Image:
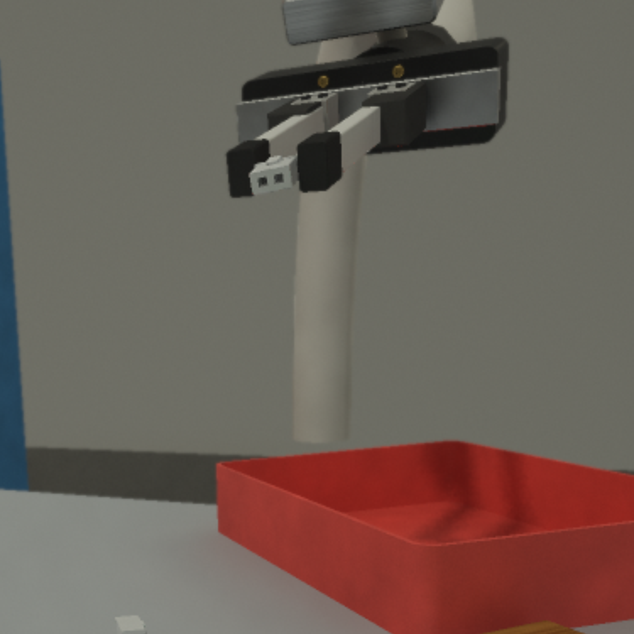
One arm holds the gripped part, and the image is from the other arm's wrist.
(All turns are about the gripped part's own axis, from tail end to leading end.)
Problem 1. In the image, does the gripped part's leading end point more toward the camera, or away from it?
Toward
